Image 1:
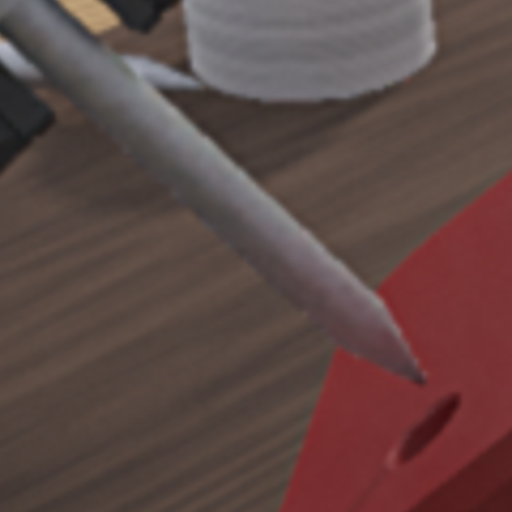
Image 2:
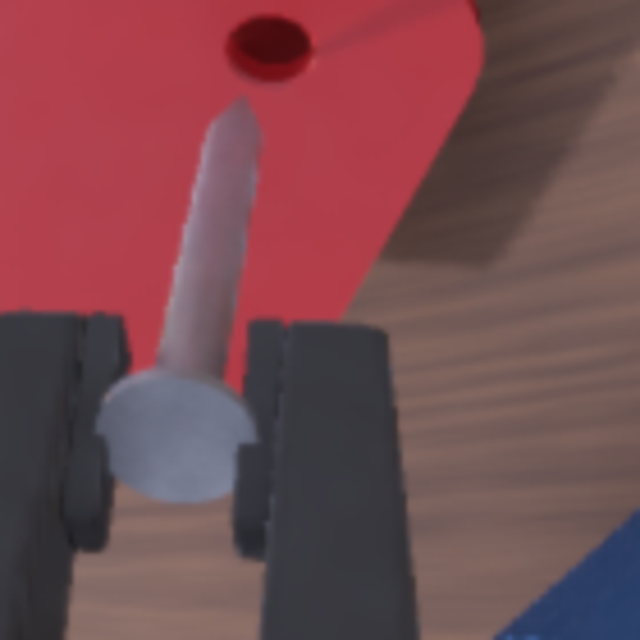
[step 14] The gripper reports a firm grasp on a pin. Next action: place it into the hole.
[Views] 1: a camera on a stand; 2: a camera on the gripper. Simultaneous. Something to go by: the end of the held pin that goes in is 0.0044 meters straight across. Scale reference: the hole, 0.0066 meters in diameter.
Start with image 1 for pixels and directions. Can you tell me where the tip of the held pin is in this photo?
[423, 383]
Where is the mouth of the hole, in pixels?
[423, 430]
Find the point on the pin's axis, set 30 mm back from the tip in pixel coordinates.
[121, 103]
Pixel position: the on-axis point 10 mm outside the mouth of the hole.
[321, 335]
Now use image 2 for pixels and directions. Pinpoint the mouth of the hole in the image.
[271, 52]
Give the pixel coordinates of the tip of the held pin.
[243, 97]
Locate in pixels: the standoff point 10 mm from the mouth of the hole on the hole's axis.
[261, 131]
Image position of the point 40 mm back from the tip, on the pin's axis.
[180, 420]
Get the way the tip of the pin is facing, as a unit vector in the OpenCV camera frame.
[0.10, -0.45, 0.89]
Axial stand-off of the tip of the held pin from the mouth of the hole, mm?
2 mm
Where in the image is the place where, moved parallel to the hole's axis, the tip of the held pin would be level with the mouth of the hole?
[244, 85]
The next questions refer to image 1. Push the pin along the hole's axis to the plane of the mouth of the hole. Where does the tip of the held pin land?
[439, 397]
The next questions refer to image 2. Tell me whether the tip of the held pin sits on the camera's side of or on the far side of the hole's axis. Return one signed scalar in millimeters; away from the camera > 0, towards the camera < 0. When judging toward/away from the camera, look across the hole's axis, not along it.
4
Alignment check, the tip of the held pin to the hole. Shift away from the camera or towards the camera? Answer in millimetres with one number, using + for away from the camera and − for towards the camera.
-4
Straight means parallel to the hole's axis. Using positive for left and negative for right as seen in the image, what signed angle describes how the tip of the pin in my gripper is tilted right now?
-1.5°
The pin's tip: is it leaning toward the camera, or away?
away
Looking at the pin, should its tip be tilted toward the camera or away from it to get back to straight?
toward
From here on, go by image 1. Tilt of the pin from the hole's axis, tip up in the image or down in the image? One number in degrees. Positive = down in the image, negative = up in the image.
-0.3
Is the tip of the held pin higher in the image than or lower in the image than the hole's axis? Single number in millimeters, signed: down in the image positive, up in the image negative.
-2
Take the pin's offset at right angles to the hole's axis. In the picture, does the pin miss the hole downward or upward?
It misses upward in the picture.
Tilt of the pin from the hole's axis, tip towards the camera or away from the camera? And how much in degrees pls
away, 9.1°
